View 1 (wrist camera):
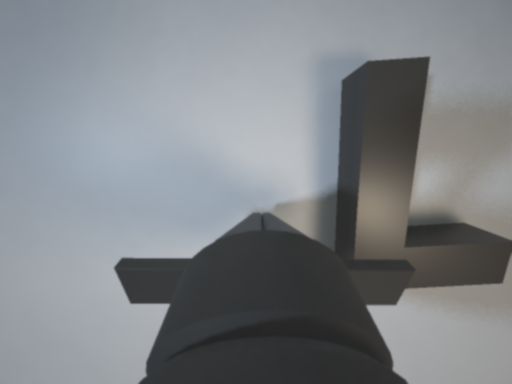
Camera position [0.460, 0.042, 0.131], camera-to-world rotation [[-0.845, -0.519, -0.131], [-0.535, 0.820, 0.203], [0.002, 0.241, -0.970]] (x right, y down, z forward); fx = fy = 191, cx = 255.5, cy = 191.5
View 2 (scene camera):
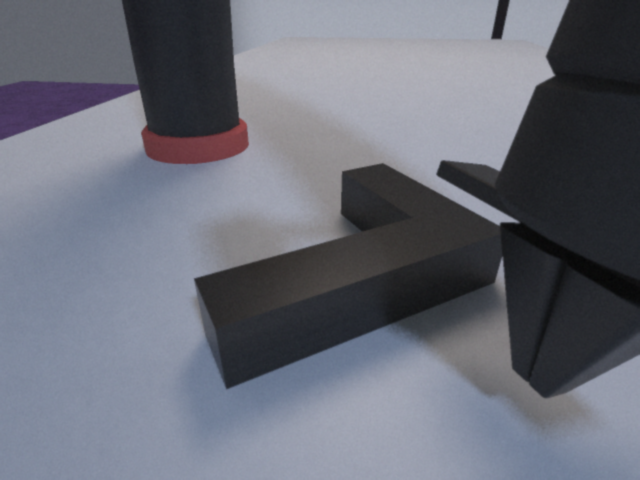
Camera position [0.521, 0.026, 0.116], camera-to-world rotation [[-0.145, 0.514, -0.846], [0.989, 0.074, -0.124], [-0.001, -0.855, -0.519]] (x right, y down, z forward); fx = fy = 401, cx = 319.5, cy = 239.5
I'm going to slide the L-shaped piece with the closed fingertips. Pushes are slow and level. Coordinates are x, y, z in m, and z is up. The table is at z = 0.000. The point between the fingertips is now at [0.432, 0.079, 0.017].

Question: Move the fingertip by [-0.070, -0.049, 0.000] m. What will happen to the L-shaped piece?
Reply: It slides along with almost no turn.

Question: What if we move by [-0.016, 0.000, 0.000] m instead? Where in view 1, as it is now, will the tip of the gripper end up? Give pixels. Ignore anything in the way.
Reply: [282, 232]

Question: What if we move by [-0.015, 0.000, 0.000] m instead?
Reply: [280, 230]
